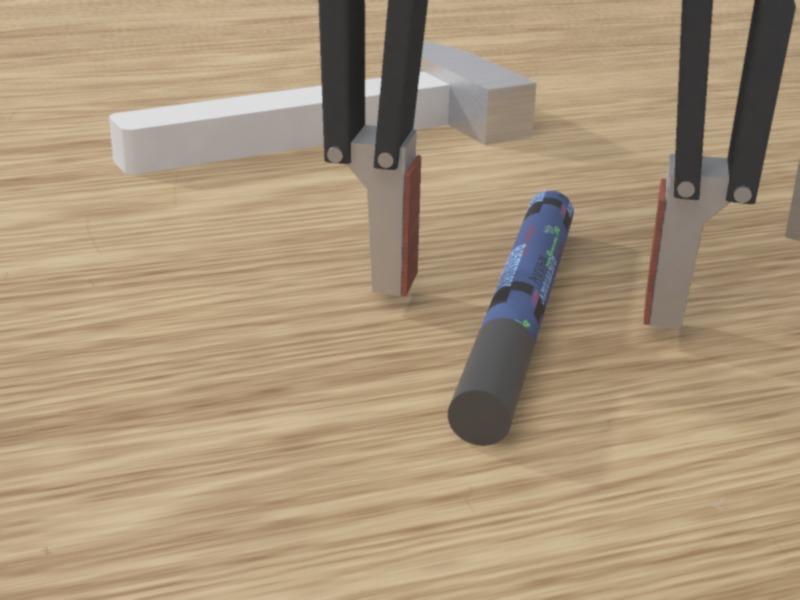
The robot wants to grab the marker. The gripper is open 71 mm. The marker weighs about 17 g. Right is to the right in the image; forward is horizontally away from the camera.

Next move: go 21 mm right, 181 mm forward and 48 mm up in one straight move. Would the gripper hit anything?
No
